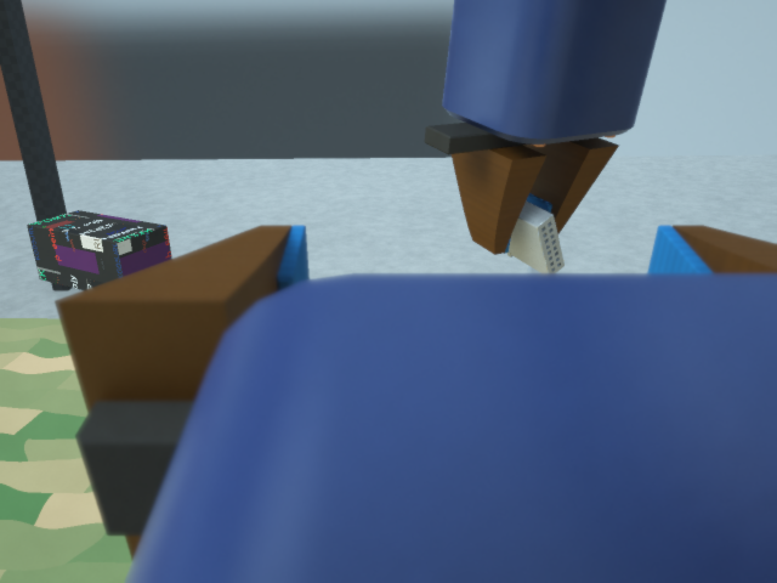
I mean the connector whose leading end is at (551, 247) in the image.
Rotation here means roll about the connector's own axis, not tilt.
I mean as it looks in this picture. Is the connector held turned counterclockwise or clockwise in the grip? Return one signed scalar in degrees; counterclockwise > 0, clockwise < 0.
+28
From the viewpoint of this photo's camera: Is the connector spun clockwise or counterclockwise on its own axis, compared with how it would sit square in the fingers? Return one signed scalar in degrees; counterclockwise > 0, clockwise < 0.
+28
